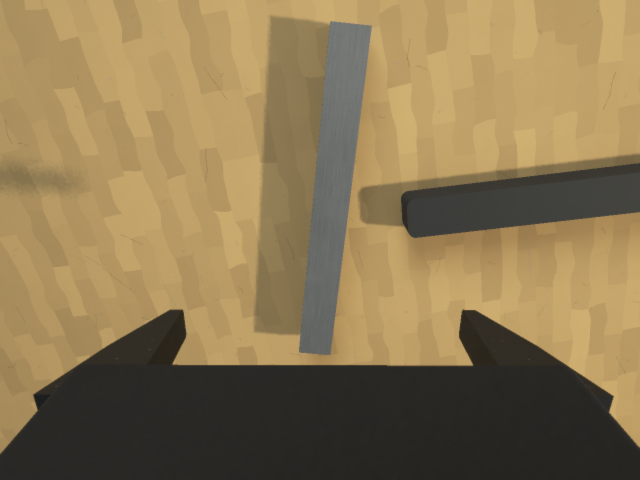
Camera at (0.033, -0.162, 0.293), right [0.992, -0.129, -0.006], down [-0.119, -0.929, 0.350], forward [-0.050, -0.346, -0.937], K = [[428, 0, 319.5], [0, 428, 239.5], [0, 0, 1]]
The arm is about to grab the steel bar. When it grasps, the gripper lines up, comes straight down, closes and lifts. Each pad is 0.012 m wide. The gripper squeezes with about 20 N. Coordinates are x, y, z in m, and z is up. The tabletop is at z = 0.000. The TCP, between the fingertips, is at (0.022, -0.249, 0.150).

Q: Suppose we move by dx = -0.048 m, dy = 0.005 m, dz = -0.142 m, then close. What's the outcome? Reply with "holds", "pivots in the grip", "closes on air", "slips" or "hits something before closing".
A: hits something before closing

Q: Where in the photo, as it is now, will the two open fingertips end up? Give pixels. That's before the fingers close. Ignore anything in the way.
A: (176, 215) and (328, 215)
